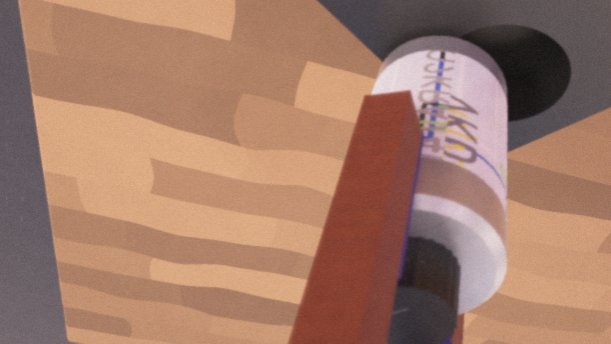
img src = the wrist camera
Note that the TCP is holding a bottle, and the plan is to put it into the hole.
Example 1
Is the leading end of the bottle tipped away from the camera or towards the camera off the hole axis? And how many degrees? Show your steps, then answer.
If it were straight, the bottle would be seen about 45° from end-on
It's seen about 34° from end-on
Its rear end leans 45 - 34 = 11° towards the camera, so its leading end points away from the camera
Final answer: Away, 11°
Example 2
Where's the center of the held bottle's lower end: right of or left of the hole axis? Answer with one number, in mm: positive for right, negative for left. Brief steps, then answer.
Leading end at (441, 88), hole at (503, 76)
Gap along the axis ≈ 3.1 mm
Pushed straight in, it lands at (441, 81)
Its miss has a component of 61.8 px left
Scale that way ≈ 3.62 px/mm
Offset = 61.8 / 3.62 = 17.1 mm
Final answer: -17.1
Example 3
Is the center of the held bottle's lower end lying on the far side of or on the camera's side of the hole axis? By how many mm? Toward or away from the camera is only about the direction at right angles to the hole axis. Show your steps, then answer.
Leading end at (441, 88), hole at (503, 76)
Gap along the axis ≈ 3.1 mm
Pushed straight in, it lands at (441, 81)
Its miss has a component of 4.4 px away from the camera
Scale that way ≈ 2.62 px/mm
Offset = 4.4 / 2.62 = 1.7 mm
Final answer: Far side, 1.7 mm
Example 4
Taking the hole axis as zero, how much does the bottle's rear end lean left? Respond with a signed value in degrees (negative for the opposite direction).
2
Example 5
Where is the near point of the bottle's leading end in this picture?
(440, 38)
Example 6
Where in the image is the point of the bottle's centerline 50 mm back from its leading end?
(422, 220)
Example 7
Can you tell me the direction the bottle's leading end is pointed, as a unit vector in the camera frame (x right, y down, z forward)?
[0.08, -0.55, 0.83]
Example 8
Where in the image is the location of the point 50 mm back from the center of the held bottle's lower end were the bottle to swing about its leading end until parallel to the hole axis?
(434, 247)
